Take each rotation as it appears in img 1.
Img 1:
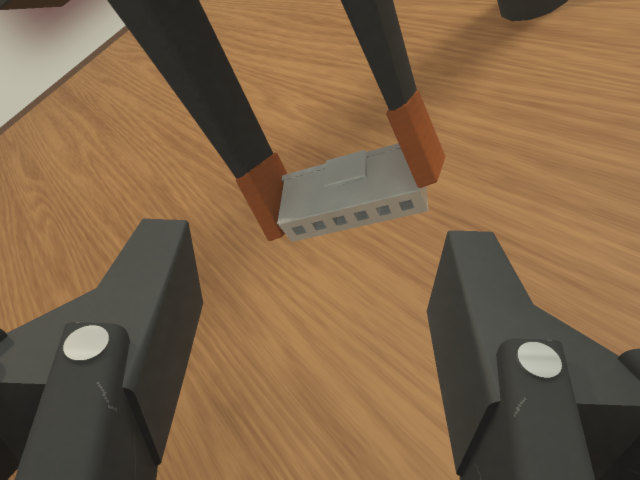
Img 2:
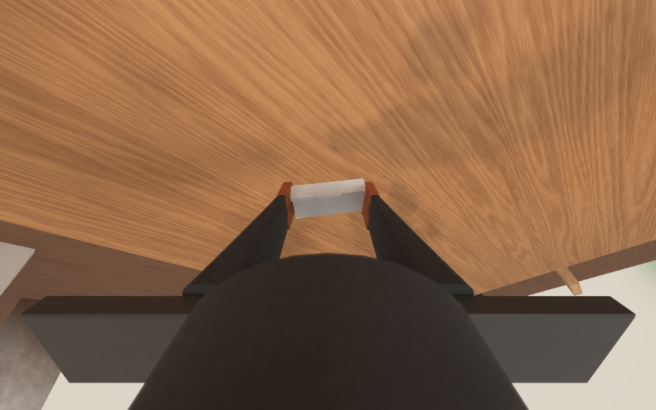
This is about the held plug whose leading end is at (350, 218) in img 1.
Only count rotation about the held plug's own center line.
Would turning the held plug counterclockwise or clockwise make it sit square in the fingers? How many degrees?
8 degrees counterclockwise
